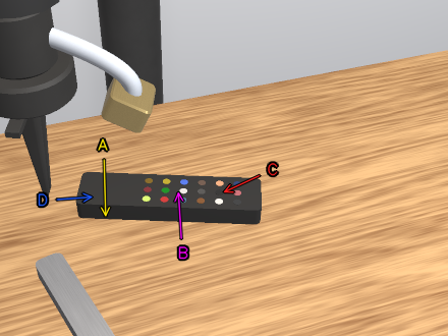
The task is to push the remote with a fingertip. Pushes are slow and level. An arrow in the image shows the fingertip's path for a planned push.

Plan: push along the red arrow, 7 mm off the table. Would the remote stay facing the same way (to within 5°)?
No
